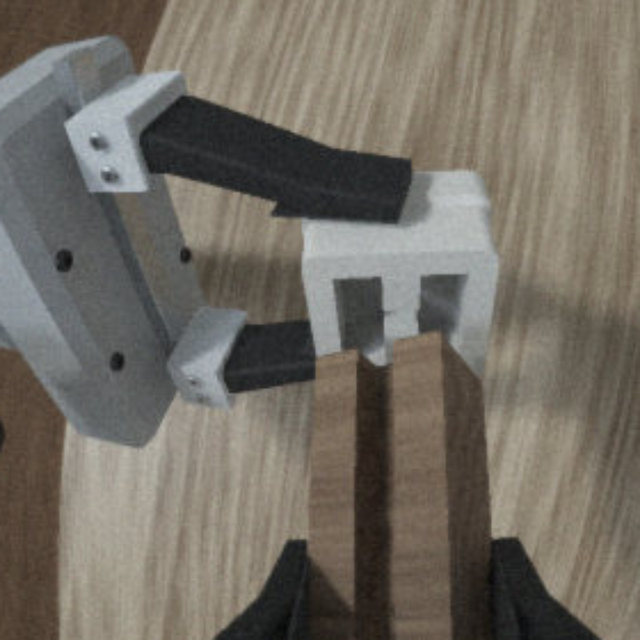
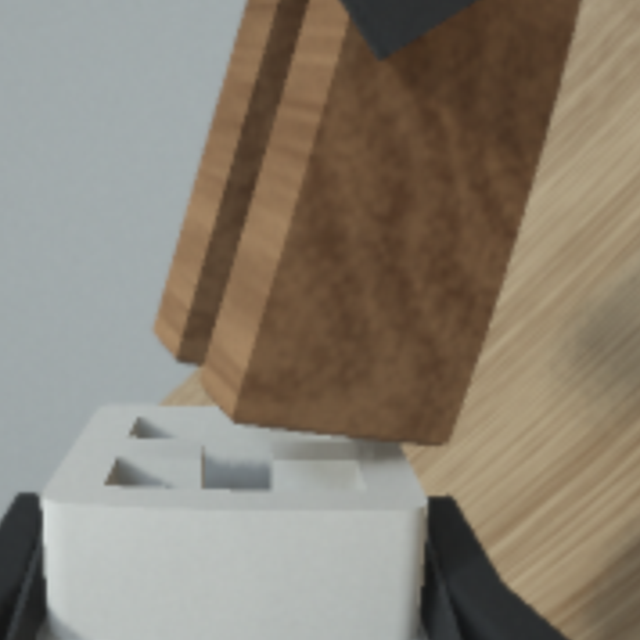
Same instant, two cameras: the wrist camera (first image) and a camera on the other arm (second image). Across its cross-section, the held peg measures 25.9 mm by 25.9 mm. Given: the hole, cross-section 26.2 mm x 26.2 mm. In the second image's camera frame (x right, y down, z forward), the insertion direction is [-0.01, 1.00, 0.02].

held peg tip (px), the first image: [403, 367]
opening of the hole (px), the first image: [401, 324]
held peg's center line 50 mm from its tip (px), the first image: [406, 618]
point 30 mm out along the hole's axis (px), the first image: [410, 448]
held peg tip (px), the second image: [291, 393]
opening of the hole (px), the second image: [237, 450]
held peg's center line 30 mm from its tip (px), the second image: [370, 132]
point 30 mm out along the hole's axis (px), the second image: [240, 183]
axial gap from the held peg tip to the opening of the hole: 7 mm
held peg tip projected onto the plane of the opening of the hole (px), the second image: [290, 450]
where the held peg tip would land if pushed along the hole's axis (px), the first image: [401, 343]
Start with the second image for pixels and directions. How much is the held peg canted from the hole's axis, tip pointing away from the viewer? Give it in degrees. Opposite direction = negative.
2
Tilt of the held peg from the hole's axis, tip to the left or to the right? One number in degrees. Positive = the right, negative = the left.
-16
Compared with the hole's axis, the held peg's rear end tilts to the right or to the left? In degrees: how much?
right, 16°
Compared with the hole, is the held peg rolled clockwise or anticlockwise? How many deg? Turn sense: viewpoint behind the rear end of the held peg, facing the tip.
anticlockwise, 24°
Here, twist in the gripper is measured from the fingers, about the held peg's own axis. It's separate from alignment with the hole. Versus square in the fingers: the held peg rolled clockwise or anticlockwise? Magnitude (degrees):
anticlockwise, 24°
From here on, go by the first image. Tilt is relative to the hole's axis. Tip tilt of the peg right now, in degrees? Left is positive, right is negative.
-3°
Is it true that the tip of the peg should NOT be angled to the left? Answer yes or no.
no
